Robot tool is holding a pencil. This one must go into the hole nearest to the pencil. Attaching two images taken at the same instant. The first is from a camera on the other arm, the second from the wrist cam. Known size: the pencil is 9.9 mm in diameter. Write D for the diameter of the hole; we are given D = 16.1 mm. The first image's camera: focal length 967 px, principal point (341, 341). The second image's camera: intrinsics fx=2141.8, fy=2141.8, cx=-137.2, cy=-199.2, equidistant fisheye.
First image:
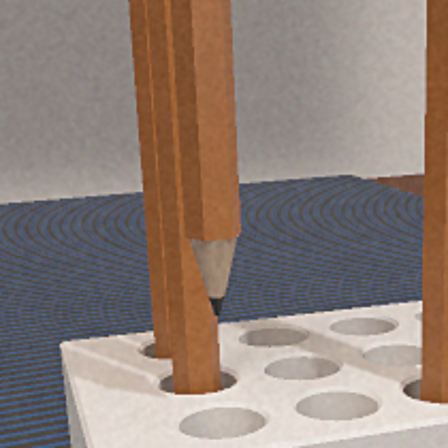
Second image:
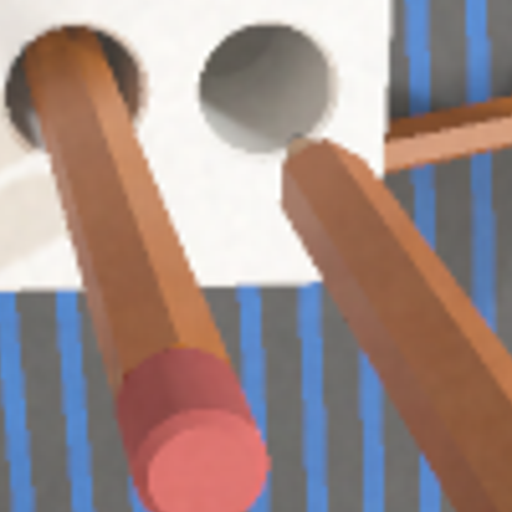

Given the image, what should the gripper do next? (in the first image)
It's lined up and straight, so guide it straight in.
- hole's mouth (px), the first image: (222, 419)
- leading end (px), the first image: (217, 314)
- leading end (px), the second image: (294, 140)
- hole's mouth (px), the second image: (266, 90)
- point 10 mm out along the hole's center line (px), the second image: (282, 115)
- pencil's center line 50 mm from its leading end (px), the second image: (407, 313)
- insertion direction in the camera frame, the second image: [0.00, -0.15, 0.99]
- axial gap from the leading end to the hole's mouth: 20 mm
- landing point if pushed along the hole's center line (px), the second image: (260, 88)
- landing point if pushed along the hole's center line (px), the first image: (223, 417)
